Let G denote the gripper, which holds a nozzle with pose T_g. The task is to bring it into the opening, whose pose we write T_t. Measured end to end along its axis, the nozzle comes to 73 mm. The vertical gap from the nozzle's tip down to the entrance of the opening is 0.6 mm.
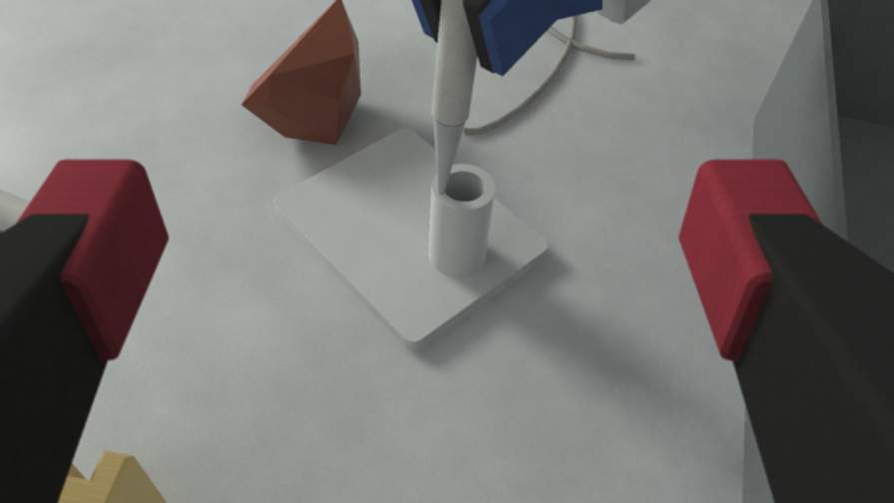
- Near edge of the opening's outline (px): (462,201)

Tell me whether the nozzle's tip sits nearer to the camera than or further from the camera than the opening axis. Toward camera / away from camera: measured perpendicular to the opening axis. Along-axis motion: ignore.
Nearer

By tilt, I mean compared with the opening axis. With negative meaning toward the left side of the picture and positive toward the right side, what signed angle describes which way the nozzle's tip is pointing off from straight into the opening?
-2.2°

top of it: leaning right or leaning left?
right
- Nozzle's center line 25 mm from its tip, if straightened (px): (444,132)
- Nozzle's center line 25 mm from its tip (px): (448,129)
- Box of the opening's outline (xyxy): [442, 171, 484, 201]

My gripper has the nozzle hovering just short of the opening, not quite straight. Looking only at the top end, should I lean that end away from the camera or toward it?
Toward the camera.
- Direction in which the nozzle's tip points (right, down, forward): [-0.09, 0.66, 0.75]
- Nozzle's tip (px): (441,193)
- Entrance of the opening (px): (463,186)
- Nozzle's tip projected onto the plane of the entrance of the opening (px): (441,194)
